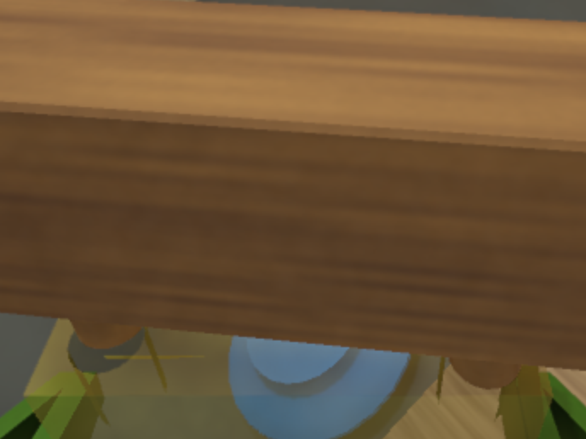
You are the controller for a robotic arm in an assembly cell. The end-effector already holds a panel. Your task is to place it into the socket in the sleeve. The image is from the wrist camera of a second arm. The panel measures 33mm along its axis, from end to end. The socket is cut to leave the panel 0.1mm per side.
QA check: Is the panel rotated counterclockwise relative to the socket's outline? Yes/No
No
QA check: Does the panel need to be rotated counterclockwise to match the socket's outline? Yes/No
Yes
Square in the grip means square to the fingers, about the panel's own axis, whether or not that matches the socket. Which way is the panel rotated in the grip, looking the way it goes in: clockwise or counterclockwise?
counterclockwise
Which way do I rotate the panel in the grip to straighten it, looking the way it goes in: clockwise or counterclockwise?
clockwise
